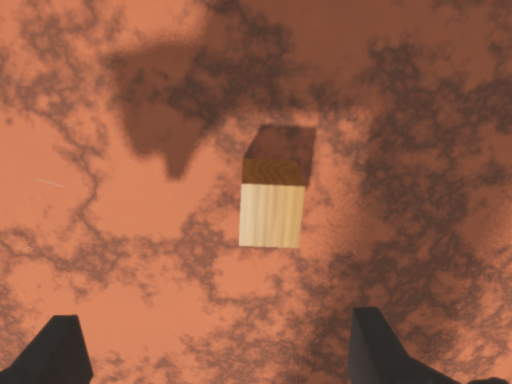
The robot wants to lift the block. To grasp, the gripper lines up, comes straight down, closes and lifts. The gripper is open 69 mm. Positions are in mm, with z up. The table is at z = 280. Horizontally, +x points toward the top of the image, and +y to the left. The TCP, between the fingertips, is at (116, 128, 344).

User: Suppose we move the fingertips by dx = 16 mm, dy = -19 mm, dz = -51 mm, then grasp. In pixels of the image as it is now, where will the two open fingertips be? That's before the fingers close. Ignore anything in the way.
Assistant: (184, 207) and (370, 203)

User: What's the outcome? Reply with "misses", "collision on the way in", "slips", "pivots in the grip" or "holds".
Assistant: holds
